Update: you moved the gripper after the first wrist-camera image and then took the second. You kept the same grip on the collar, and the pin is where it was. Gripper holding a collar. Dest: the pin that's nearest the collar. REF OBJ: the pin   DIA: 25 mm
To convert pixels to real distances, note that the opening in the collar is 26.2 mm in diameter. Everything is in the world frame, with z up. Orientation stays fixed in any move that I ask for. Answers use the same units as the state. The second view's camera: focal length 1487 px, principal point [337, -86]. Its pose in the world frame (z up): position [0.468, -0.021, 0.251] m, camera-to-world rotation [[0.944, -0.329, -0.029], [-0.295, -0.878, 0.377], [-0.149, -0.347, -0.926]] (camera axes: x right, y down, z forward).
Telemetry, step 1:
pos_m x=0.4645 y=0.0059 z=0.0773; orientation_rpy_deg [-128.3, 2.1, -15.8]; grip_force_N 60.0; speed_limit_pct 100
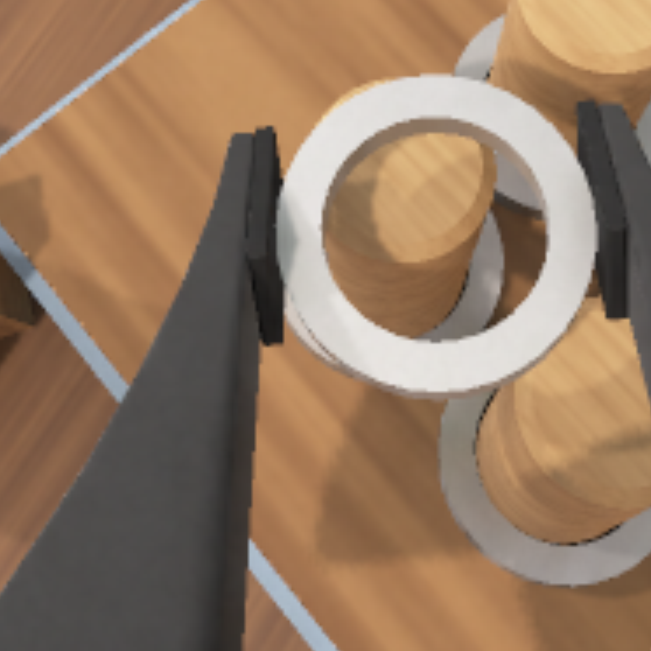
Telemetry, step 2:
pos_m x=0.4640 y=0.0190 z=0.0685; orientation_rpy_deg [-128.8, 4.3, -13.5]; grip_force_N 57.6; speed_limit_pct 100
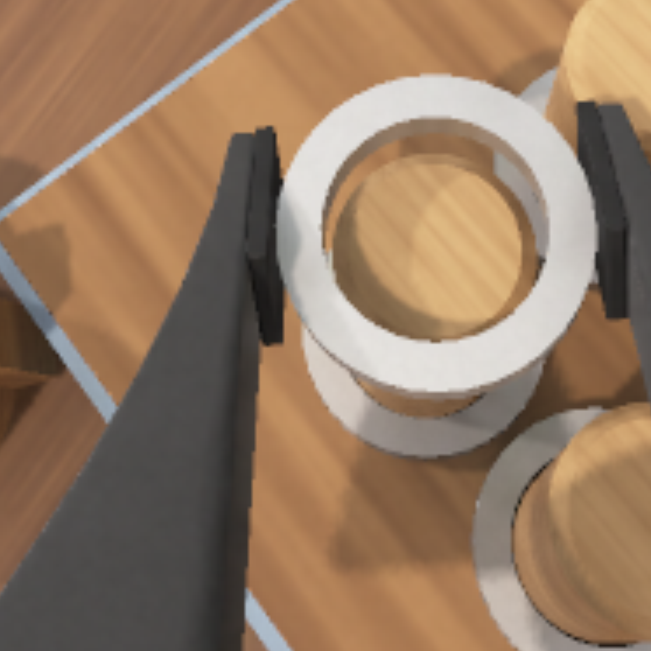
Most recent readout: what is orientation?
[-128.8, 4.3, -13.5]

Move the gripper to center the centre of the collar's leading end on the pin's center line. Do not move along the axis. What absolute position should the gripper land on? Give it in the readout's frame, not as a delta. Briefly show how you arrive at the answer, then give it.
Now at x=0.4640 y=0.0190 z=0.0685
Move by x=0.0000 y=-0.0001 z=0.0000
x: 0.4640 + 0.0000 = 0.4640
y: 0.0190 - 0.0001 = 0.0189
z: 0.0685 + 0.0000 = 0.0685
Final answer: x=0.4640 y=0.0189 z=0.0685
